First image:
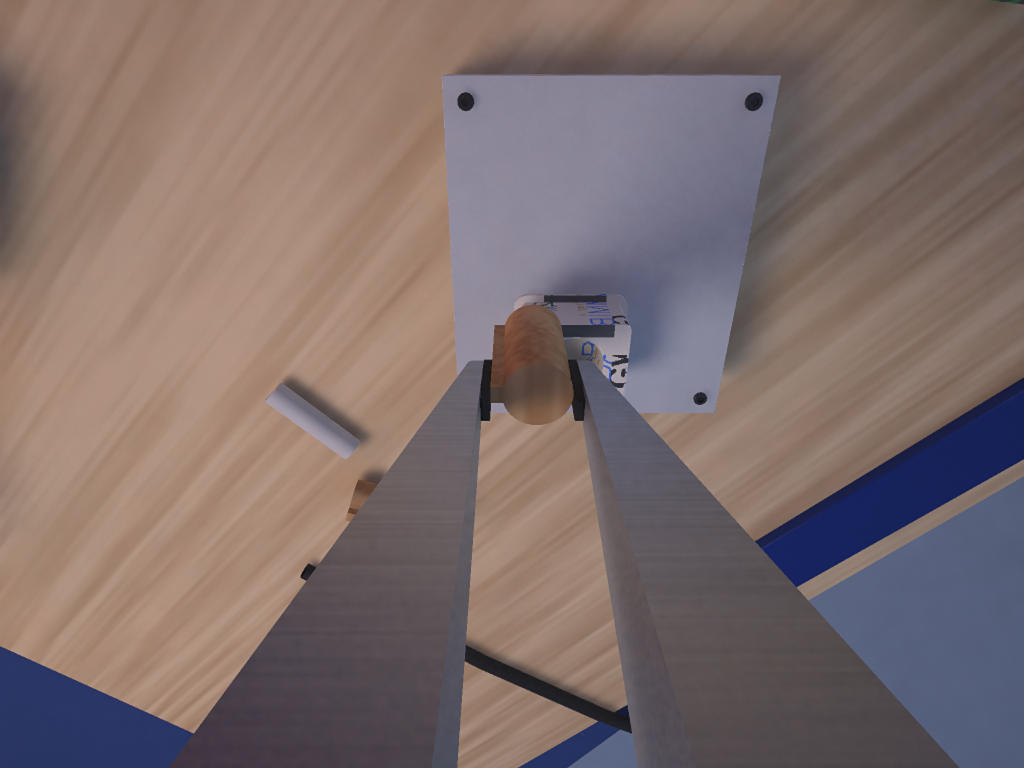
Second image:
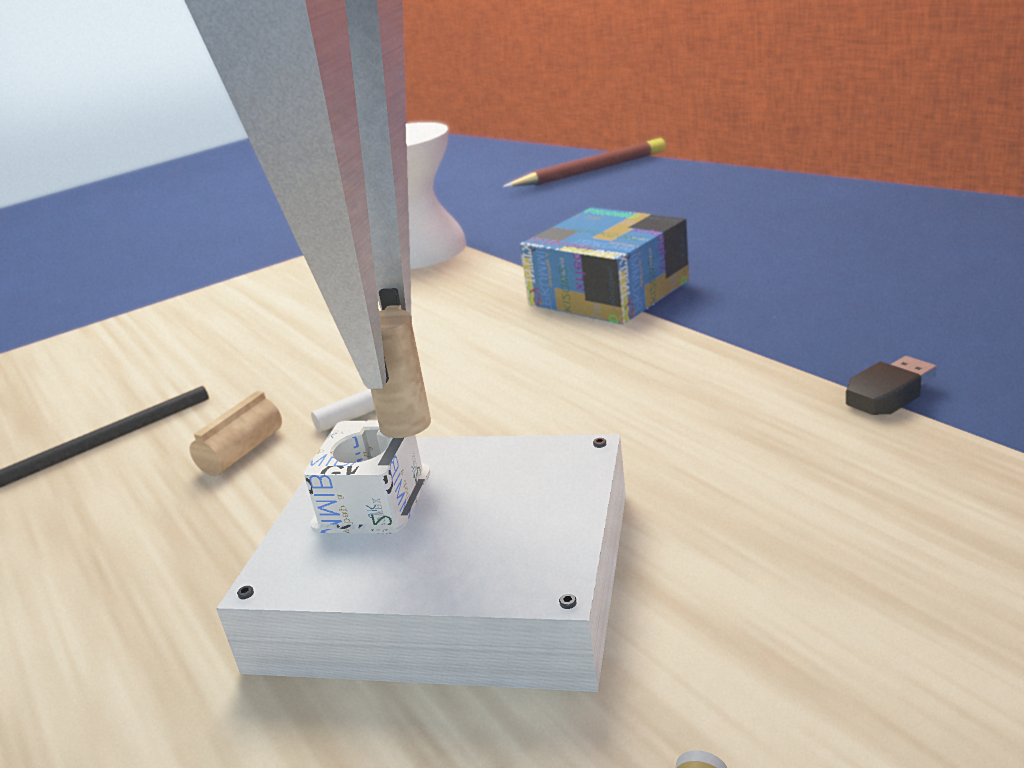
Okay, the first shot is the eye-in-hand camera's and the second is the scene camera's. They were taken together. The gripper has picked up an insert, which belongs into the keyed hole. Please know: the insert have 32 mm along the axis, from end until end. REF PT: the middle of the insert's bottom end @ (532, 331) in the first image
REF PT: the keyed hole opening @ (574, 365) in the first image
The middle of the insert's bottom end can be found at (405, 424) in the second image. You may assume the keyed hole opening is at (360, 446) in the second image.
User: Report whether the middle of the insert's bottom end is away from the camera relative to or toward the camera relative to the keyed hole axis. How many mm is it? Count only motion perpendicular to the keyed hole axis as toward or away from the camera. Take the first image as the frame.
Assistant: 12 mm toward
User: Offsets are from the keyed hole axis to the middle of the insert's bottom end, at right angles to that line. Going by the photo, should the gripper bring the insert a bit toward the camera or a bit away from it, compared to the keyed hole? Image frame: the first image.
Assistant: A bit away from the camera, 12 mm.
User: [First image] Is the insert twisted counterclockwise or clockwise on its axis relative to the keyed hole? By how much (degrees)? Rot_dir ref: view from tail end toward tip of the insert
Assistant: 0°
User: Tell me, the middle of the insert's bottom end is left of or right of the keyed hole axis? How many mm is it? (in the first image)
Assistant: 9 mm left
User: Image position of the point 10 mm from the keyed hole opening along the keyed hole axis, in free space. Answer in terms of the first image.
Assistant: (578, 384)
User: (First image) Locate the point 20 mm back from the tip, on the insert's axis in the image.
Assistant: (535, 367)
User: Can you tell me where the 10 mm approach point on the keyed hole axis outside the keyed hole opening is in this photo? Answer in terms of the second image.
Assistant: (352, 415)
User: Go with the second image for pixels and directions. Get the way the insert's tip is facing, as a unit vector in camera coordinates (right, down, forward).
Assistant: [0.13, 0.88, 0.46]
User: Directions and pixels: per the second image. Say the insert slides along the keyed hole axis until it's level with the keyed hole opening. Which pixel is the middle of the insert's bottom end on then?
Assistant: (405, 424)
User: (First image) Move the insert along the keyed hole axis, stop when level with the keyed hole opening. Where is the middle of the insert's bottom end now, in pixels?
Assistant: (532, 331)
